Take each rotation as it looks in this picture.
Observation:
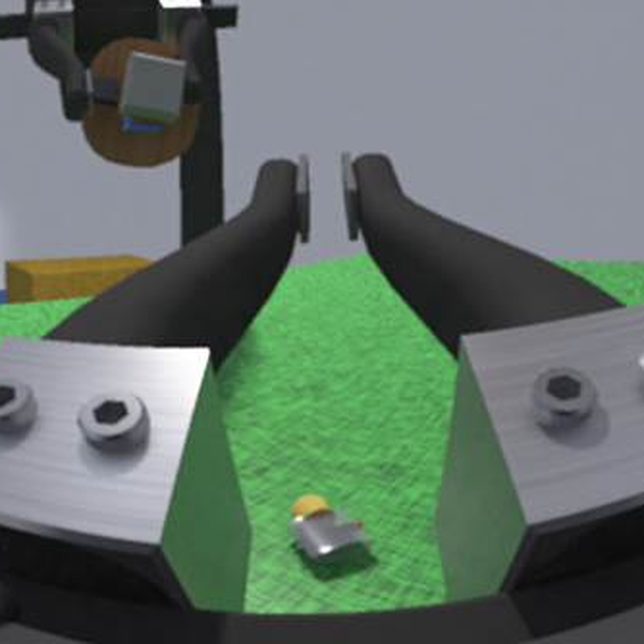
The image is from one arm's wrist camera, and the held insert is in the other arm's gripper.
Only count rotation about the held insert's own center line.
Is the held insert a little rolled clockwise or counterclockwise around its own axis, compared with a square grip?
clockwise
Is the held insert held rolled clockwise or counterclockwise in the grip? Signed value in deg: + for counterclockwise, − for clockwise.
-14.6
